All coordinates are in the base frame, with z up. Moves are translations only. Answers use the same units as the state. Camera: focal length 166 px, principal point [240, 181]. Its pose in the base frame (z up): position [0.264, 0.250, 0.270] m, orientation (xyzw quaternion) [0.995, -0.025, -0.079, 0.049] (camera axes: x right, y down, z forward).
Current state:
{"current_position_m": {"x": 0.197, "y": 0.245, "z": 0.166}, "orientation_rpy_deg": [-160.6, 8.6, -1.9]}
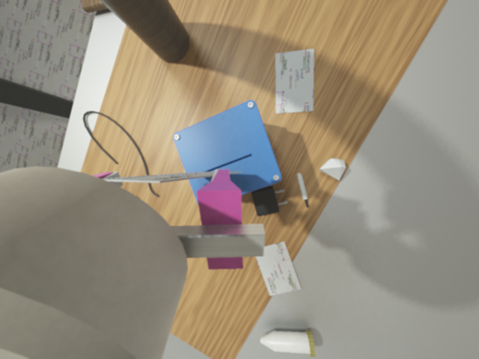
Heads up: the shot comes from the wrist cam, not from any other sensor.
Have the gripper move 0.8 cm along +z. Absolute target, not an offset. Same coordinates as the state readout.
{"x": 0.197, "y": 0.245, "z": 0.174}
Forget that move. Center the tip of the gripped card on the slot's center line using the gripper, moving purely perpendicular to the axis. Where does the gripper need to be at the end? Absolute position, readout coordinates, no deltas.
{"x": 0.205, "y": 0.252, "z": 0.166}
